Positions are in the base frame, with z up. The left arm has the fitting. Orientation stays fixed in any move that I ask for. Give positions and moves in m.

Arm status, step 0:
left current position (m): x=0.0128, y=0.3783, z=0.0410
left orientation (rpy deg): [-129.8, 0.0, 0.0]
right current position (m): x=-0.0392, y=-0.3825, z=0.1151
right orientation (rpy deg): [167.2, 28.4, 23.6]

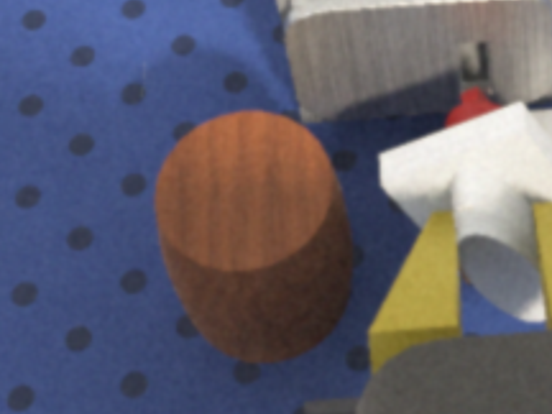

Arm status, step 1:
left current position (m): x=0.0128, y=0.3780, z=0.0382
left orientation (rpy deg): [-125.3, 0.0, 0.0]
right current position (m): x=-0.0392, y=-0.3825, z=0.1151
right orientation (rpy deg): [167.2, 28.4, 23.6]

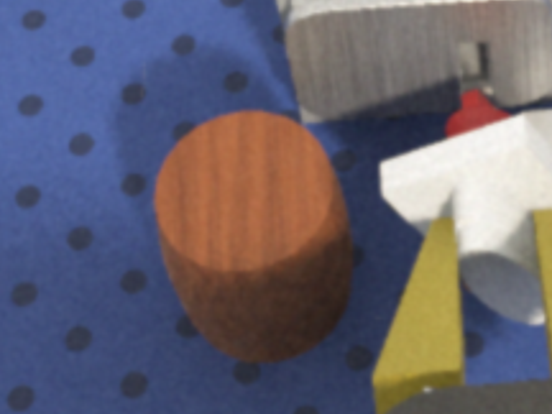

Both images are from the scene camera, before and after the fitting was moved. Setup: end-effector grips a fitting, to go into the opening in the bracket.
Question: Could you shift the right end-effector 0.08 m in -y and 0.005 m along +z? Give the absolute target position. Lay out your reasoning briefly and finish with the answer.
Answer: Now at x=-0.0392, y=-0.3825, z=0.1151
Move by x=0.0000, y=-0.0800, z=0.0050
x: -0.0392 + 0.0000 = -0.0392
y: -0.3825 - 0.0800 = -0.4625
z: 0.1151 + 0.0050 = 0.1201
So: x=-0.0392, y=-0.4625, z=0.1201

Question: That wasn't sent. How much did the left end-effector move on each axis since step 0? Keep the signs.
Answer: x=0.0000, y=-0.0003, z=-0.0028
